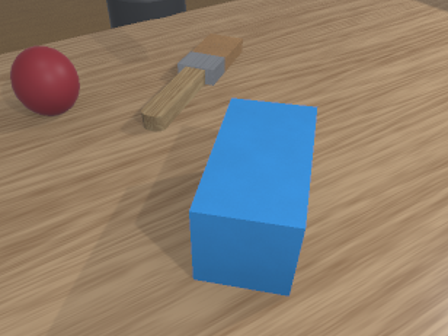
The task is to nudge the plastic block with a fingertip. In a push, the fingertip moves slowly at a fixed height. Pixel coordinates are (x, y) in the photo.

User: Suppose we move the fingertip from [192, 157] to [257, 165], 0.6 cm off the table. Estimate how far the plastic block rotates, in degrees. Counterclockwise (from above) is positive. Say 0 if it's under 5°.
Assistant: -27
